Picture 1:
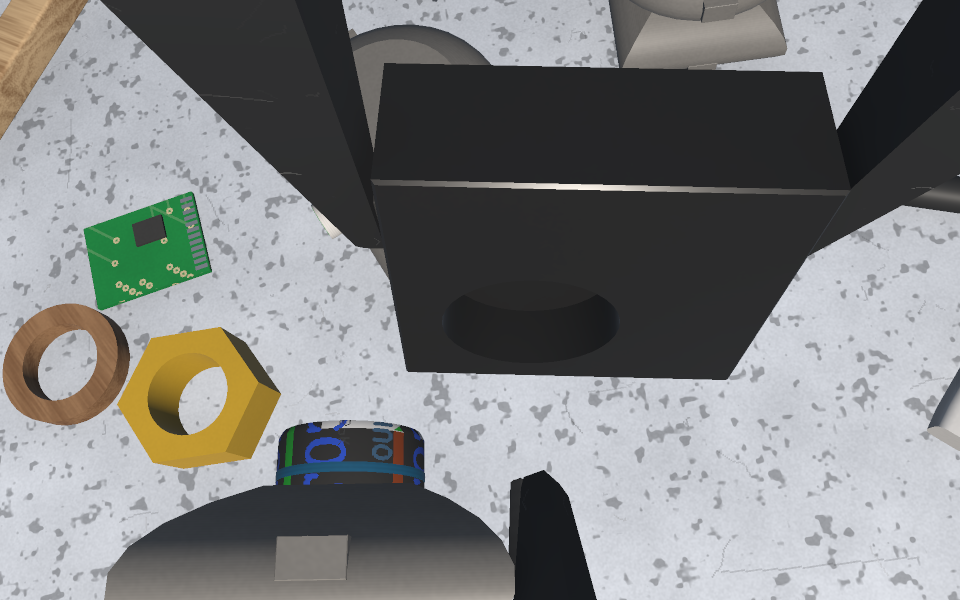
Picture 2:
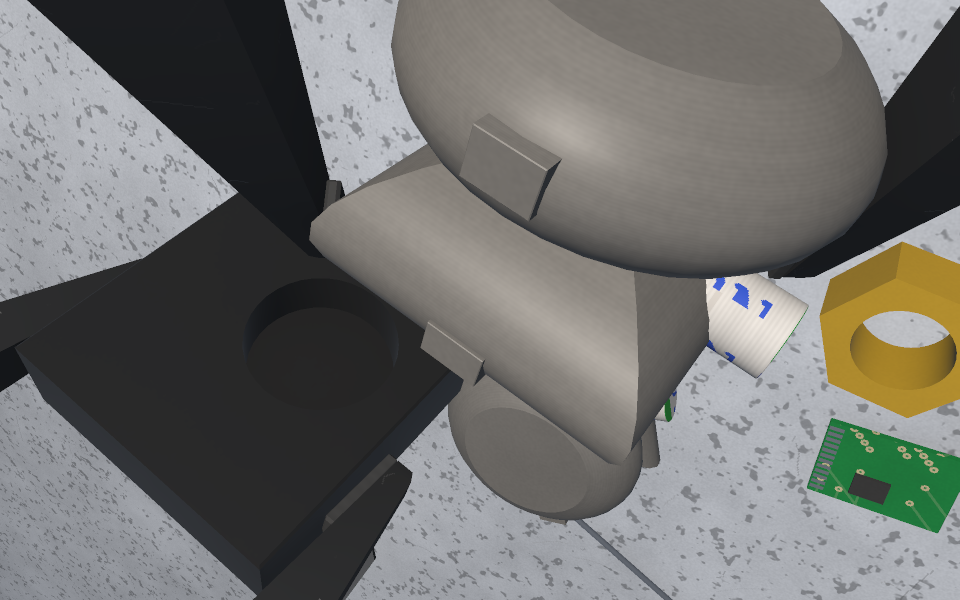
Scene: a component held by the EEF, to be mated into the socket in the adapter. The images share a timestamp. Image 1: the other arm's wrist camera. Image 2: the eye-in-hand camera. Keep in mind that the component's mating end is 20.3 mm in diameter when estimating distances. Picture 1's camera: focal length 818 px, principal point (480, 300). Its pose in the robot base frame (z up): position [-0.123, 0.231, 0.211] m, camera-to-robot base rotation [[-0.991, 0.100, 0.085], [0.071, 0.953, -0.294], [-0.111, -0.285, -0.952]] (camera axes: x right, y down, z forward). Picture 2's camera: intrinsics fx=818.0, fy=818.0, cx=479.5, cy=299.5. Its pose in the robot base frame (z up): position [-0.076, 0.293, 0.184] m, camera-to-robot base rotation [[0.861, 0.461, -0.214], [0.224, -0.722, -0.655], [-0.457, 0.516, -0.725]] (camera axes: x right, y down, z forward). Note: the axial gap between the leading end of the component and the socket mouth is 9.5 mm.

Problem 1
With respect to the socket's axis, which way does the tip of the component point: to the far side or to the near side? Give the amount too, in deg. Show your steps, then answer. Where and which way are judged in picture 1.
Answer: If it were straight, the component would be seen about 71° from end-on
It's seen about 78° from end-on
Its back end leans 78 - 71 = 7° to the far side, so its tip points to the near side
=> 7 deg to the near side
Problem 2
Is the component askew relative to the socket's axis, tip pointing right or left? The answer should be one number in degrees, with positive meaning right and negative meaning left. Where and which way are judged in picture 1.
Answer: -3
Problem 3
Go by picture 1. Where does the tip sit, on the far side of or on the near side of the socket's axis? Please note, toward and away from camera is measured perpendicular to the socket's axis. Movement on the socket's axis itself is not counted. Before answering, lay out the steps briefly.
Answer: Picture 1: tip at (352, 435), socket at (530, 325)
Picture 2: tip at (529, 334), socket at (322, 340)
Let g be the gap along the axis, d the offset away from picture 1's camera, and s the offset to the right in picture 1
s ≈ -23.0 mm
In picture 1 it looks 15.5 mm out along the axis: 0.89 g + 0.46 d + 0.06 s = 15.5
In picture 2 it looks 29.1 mm across the axis (right is positive): 0.71 d - 0.7 s = 29.1
Solving: g = 9.5 mm, d = 18.3 mm
=> Far side
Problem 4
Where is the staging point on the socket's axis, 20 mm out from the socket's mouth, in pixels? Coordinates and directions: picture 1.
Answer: (530, 477)
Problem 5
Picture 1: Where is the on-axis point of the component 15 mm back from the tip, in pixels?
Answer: (348, 546)
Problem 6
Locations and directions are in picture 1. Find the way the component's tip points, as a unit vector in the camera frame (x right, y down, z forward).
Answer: [-0.02, -0.93, 0.36]
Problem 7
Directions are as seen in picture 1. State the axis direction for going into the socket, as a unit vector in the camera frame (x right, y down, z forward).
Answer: [0.03, -0.87, 0.49]
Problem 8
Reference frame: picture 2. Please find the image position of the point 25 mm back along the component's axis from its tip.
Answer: (584, 205)
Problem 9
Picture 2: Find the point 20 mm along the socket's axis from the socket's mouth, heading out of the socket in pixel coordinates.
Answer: (325, 260)
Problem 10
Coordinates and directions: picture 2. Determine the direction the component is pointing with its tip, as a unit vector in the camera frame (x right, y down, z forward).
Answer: [-0.23, 0.66, 0.72]
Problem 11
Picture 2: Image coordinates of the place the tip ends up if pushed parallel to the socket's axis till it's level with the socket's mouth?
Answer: (515, 366)
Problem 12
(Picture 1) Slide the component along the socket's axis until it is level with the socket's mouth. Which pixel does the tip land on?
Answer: (359, 374)
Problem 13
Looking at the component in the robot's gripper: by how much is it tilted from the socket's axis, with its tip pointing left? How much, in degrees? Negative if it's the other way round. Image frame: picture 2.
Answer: 2
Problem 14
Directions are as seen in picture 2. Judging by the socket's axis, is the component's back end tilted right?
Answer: Yes
